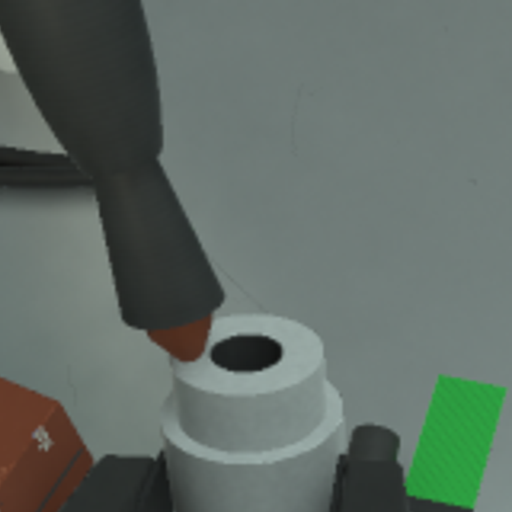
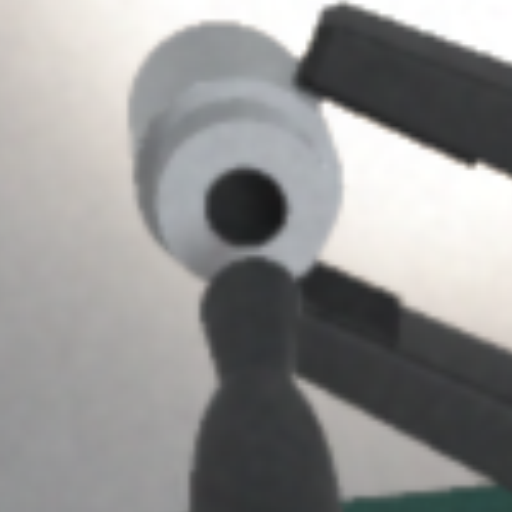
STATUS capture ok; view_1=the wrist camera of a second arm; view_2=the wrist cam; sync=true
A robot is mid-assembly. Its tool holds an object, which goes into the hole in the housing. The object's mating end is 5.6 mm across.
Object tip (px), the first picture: (190, 354)
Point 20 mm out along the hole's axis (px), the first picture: (226, 125)
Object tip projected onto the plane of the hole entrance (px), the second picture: (247, 269)
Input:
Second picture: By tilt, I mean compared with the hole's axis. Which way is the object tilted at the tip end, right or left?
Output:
Right
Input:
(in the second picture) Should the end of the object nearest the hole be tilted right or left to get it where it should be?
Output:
left
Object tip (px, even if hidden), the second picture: (248, 273)
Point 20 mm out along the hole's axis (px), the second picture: (268, 304)
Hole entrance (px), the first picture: (246, 352)
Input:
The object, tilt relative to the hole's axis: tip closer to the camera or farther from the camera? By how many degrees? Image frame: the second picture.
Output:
Closer, 9.9 degrees
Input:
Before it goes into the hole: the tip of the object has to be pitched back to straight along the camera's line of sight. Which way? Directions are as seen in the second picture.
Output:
Away from the lens
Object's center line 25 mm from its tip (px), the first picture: (88, 63)
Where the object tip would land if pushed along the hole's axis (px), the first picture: (191, 362)
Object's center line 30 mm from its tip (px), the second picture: (266, 508)
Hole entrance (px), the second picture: (246, 208)
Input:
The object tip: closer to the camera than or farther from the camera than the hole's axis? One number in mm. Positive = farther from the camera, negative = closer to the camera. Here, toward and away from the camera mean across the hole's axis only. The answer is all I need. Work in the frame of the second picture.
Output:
+4.7
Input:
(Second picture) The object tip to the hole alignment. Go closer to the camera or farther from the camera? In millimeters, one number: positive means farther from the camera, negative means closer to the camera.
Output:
-4.7
